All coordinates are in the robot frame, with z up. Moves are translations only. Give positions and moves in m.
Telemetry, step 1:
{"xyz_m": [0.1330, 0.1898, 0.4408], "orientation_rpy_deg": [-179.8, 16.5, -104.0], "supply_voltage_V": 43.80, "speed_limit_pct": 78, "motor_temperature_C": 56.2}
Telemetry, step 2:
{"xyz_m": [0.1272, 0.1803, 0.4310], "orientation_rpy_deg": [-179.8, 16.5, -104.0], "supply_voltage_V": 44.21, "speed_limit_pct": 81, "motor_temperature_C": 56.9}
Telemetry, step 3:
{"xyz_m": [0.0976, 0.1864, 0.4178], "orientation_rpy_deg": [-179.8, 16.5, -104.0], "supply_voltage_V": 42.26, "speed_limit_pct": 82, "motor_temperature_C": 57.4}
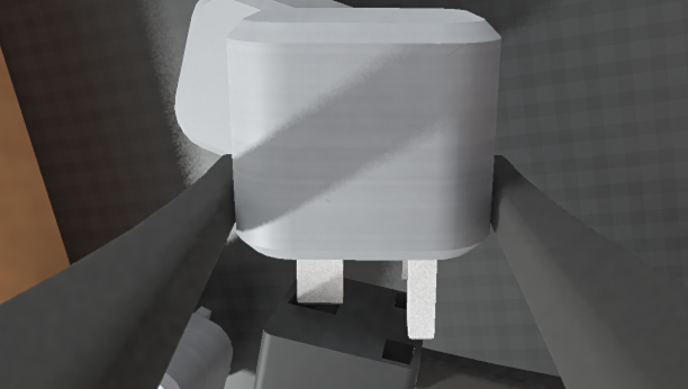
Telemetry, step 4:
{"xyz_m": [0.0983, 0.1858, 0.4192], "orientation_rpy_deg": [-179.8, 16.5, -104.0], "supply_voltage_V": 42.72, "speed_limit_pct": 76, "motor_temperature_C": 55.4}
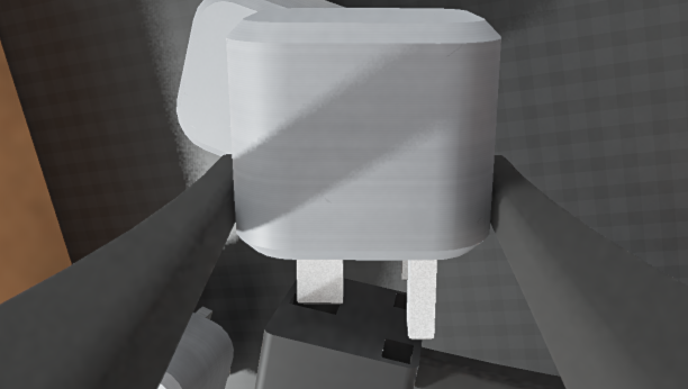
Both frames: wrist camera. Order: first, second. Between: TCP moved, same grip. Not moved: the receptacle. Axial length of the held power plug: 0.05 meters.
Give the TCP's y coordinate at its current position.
0.1858 m
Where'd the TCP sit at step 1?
[0.1330, 0.1898, 0.4408]
